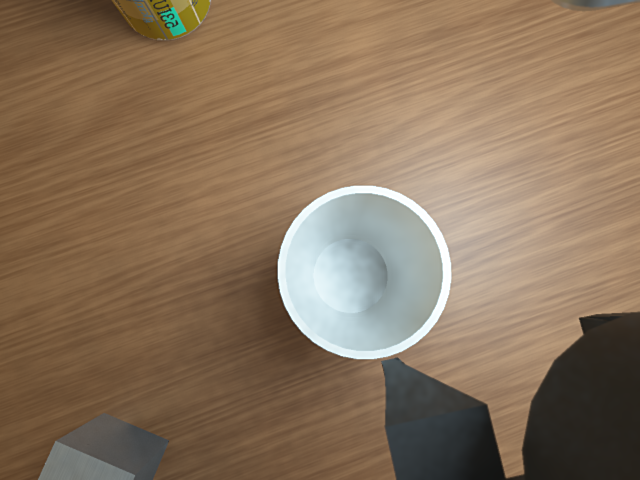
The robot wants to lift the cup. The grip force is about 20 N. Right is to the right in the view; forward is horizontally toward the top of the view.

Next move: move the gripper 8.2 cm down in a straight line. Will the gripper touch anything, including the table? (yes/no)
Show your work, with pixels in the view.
Path of the gripper's tip: (493, 355) to (431, 331)
Height above the table: 11.2 cm to 3.0 cm
After 3.0 cm, a finger hits the cup at (384, 348).
Answer: yes
